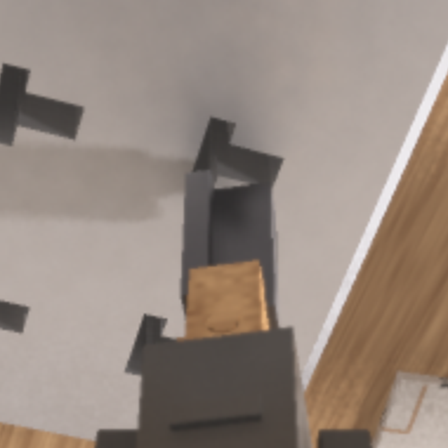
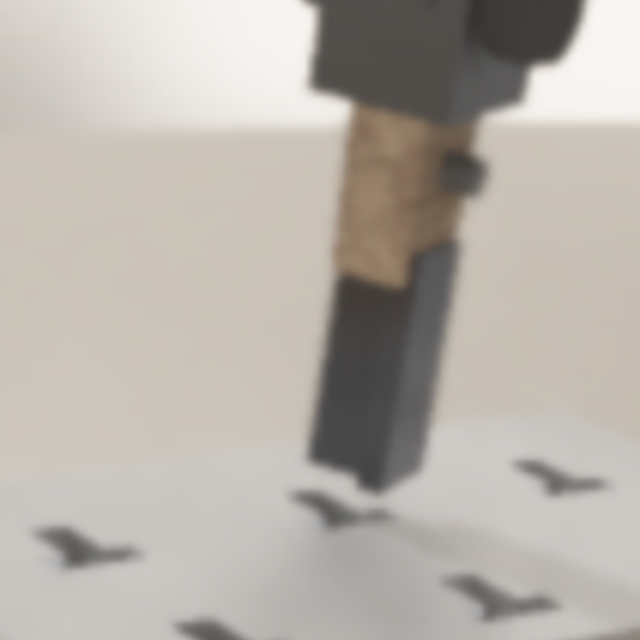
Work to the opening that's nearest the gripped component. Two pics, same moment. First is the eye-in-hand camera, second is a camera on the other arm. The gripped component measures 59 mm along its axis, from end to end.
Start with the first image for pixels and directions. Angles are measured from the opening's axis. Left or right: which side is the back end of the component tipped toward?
Left

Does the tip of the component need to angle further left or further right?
Further left

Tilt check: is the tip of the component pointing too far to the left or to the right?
right

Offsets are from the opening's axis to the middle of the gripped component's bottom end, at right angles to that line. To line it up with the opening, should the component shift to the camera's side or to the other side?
the camera's side

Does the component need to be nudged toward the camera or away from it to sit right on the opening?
Toward it

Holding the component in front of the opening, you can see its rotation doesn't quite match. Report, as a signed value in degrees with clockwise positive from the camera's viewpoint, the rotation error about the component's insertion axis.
-27 degrees

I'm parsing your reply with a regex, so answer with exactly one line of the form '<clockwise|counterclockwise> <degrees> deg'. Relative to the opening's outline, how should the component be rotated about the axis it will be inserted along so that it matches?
clockwise 27 deg

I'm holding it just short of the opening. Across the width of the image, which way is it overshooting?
To the left.

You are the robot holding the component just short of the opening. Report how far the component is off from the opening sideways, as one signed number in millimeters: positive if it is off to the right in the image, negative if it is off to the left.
-1.0 mm
